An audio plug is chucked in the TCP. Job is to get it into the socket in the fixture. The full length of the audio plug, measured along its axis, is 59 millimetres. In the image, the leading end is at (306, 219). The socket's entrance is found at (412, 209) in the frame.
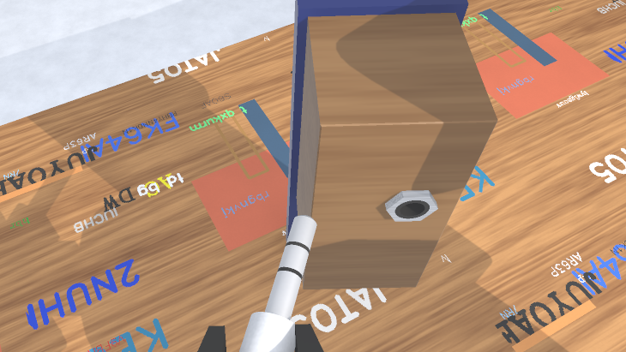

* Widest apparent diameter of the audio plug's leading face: 17 px
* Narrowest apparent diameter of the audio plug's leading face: 9 px
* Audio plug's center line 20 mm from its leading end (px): (286, 286)
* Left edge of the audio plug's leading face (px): (298, 218)
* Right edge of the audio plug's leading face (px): (314, 220)
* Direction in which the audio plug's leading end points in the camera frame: [0.30, -0.75, 0.59]
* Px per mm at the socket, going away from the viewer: 1.9
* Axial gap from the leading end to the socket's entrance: 2 mm
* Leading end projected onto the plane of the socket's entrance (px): (305, 212)
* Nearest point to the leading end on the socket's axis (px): (413, 216)
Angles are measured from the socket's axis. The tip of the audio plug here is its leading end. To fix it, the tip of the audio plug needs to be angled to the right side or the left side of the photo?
It needs to be angled to the left side.
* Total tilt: 18°
